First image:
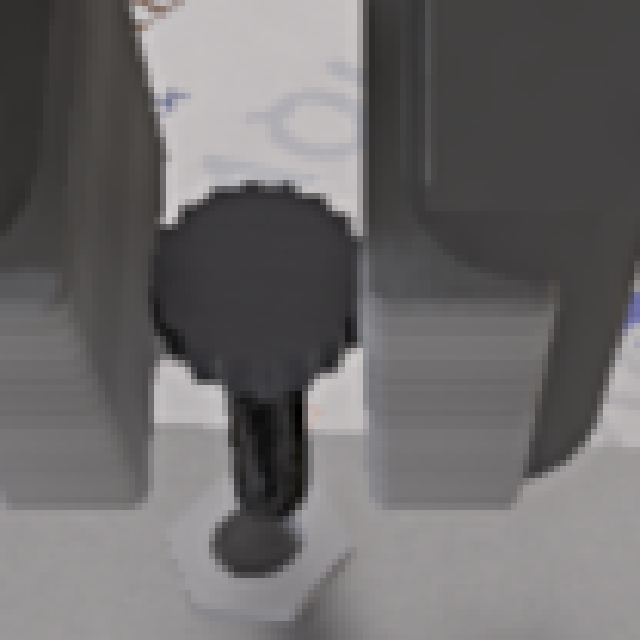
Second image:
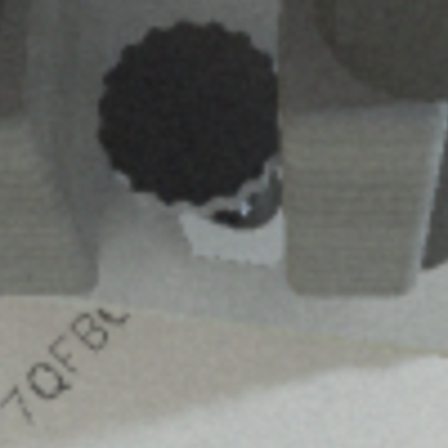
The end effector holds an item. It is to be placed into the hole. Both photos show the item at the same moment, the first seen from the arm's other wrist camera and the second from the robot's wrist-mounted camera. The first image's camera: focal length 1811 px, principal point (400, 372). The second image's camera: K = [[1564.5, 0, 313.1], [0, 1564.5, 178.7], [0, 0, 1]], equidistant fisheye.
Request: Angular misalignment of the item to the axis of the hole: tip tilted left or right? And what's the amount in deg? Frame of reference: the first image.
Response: 4.4° left
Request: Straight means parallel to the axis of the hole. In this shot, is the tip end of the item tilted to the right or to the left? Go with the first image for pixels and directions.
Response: It's tilted to the left.
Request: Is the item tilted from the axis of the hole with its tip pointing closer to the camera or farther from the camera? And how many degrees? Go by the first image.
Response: 11.7° farther
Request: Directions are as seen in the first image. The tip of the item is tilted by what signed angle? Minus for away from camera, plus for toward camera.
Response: -11.7°
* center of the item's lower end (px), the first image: (271, 490)
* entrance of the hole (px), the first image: (257, 539)
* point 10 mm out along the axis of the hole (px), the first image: (237, 458)
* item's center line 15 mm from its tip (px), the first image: (266, 387)
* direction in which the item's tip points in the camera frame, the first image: [-0.03, 0.53, 0.85]
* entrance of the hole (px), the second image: (244, 191)
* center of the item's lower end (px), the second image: (226, 195)
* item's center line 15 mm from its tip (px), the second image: (210, 157)
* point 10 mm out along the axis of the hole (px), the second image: (249, 187)
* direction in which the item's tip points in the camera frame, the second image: [0.03, 0.22, 0.97]
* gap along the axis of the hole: 5.4 mm
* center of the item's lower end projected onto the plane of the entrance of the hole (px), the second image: (224, 197)
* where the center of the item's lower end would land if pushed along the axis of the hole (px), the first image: (281, 533)
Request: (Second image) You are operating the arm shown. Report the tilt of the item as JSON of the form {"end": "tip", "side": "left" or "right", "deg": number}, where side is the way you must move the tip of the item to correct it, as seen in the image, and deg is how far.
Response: {"end": "tip", "side": "left", "deg": 7.0}
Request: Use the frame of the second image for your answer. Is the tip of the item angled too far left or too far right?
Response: Too far right
